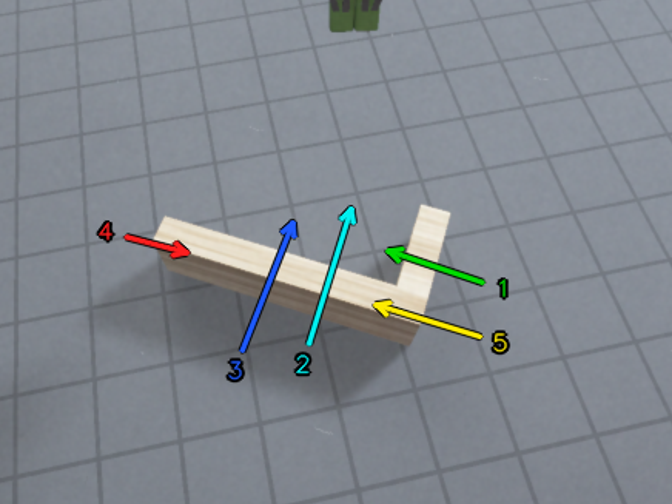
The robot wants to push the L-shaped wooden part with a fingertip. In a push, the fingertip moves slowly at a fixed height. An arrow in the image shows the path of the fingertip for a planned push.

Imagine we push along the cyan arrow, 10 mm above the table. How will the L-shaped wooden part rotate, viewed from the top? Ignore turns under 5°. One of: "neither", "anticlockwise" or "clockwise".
anticlockwise
